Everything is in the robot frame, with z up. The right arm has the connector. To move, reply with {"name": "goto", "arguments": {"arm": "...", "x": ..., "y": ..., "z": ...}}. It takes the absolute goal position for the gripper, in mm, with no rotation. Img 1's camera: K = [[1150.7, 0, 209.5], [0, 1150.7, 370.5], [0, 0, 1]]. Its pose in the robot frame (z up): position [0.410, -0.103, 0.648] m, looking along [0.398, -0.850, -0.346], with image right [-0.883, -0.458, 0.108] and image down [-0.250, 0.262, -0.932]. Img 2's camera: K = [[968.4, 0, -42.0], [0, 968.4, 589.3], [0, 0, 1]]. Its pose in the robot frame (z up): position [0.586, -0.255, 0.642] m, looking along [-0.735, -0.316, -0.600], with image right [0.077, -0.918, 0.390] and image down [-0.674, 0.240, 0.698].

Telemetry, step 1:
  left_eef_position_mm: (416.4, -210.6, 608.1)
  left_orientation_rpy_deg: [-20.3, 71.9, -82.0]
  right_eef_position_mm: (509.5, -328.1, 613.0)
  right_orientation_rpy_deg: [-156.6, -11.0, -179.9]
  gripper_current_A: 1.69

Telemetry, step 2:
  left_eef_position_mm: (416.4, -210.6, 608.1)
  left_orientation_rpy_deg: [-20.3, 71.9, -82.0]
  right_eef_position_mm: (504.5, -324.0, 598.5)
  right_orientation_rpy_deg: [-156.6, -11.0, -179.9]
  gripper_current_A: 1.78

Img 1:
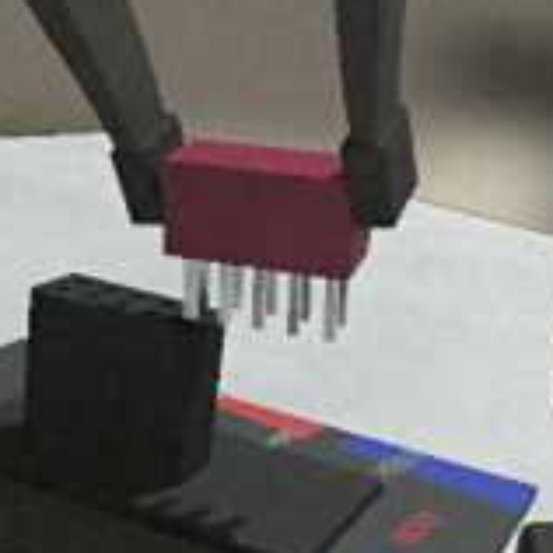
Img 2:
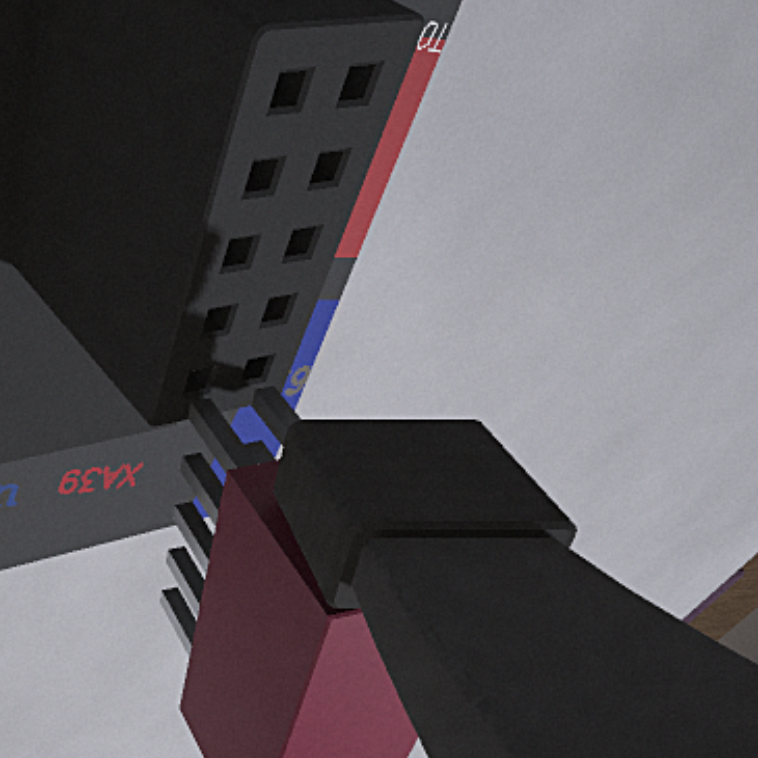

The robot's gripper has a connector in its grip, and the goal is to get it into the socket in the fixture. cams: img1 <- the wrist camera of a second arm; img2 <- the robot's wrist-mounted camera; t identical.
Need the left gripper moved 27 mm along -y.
{"name": "goto", "arguments": {"arm": "left", "x": 416.4, "y": -237.6, "z": 608.1}}
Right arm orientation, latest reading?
[-156.6, -11.0, -179.9]
